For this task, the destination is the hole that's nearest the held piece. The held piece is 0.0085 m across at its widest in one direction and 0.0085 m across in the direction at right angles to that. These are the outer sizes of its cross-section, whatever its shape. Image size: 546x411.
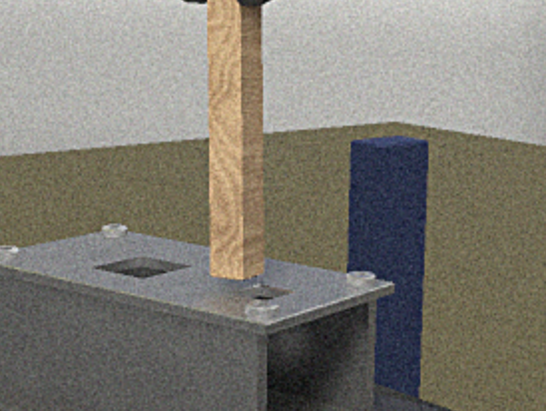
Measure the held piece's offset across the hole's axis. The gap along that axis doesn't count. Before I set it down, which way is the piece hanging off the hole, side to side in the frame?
Left

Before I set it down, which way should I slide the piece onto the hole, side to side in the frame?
Right

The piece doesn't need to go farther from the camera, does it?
No, it doesn't.

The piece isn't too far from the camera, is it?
Yes, it is.
